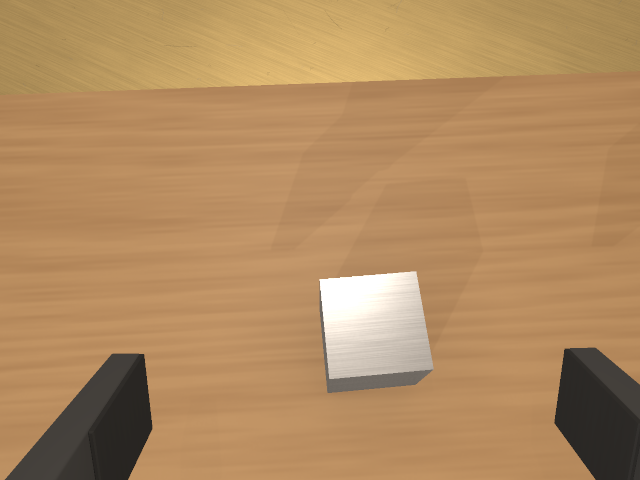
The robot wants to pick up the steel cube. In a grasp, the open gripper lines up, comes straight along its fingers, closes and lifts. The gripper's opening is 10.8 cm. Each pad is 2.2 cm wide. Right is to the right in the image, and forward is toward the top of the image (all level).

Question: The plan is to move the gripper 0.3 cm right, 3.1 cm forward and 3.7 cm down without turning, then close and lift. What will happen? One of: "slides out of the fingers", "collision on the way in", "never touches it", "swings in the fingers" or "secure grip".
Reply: secure grip
